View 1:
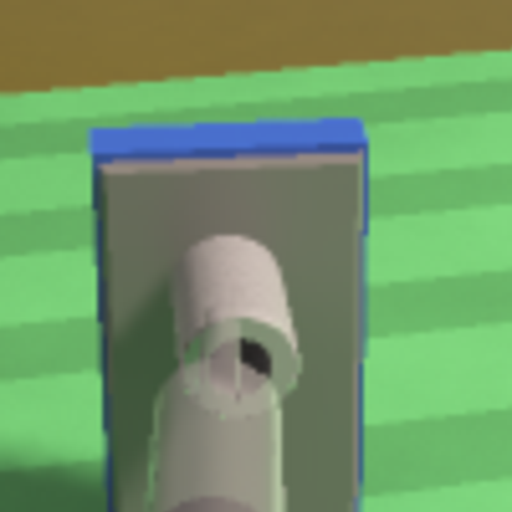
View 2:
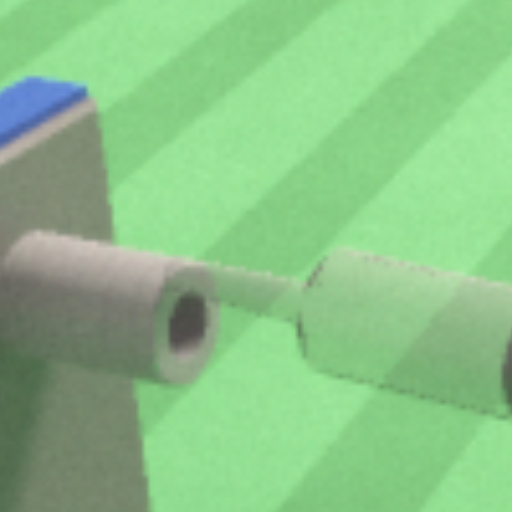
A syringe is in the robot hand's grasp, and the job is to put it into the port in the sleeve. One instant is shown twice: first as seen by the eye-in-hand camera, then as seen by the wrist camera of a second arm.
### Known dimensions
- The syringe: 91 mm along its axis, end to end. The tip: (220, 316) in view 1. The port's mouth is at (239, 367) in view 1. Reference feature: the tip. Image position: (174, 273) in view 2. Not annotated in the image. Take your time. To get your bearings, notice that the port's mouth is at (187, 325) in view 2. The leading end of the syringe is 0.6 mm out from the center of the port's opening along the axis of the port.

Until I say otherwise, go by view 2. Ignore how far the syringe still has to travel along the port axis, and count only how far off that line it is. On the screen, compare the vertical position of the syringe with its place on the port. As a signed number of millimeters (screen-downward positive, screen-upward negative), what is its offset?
-6 mm
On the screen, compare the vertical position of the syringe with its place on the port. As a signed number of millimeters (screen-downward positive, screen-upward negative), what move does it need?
+6 mm
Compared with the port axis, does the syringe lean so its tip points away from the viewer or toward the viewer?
Away
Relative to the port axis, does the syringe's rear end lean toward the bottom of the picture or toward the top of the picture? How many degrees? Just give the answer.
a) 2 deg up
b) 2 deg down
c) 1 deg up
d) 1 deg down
b
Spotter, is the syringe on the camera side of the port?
Yes
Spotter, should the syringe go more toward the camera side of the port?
No
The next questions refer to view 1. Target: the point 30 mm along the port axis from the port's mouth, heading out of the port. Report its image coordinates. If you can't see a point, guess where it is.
(261, 505)
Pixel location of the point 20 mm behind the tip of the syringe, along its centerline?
(217, 401)
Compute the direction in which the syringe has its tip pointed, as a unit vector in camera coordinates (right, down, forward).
[0.02, -0.40, 0.92]
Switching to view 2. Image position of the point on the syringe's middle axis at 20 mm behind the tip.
(315, 307)
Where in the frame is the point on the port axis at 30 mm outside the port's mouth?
(411, 369)
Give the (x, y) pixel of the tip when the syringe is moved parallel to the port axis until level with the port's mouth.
(170, 272)
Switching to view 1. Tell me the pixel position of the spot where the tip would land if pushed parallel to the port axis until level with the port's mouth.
(220, 314)
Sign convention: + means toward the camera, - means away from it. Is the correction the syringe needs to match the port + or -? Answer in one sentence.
The correction is -.
